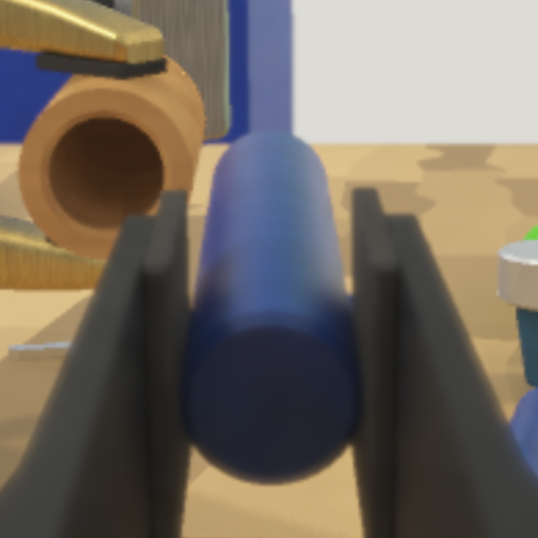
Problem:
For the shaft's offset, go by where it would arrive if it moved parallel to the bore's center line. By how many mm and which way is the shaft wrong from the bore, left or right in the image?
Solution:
20.7 mm right

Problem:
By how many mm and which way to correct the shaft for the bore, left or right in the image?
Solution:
20.7 mm left

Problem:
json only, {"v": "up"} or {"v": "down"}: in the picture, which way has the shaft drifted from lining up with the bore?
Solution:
{"v": "down"}
